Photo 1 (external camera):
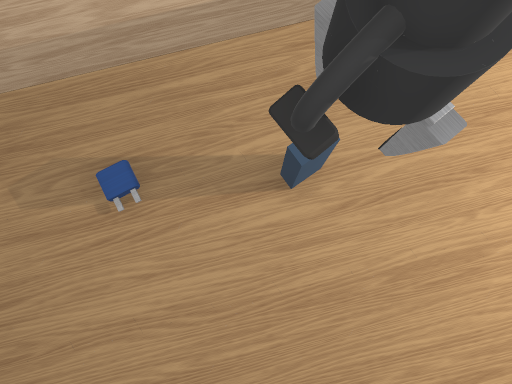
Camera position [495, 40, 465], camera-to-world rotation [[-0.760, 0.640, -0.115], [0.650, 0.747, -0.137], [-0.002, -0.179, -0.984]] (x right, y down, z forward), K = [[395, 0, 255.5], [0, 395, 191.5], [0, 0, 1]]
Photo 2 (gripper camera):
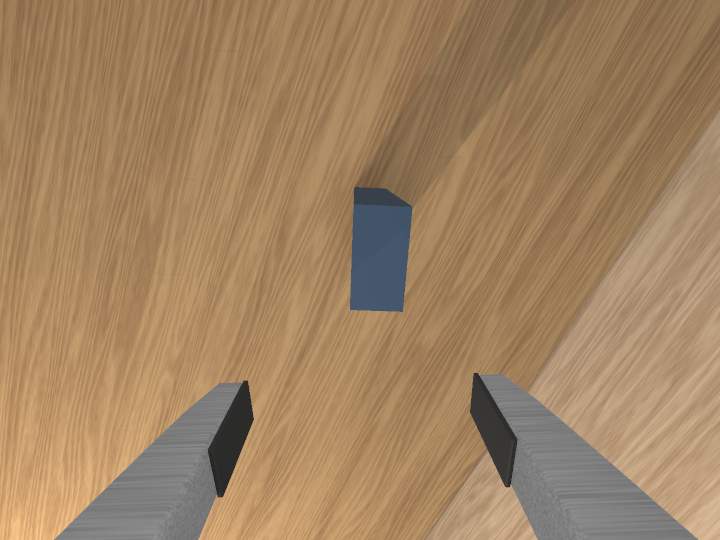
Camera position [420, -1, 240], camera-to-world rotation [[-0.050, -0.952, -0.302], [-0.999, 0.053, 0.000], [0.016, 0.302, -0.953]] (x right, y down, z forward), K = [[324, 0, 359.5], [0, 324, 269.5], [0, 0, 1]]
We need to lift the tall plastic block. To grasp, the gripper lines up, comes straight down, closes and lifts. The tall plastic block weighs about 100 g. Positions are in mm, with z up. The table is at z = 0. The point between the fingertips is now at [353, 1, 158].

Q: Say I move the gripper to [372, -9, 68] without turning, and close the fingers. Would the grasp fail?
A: No

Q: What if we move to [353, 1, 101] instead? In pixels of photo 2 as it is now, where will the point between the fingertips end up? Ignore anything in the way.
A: [359, 315]

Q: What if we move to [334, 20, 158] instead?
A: [304, 448]

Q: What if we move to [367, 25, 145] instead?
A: [286, 338]

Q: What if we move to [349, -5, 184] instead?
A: [392, 488]

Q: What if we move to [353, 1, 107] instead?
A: [359, 321]

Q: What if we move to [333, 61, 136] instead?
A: [207, 411]

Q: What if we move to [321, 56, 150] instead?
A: [213, 463]
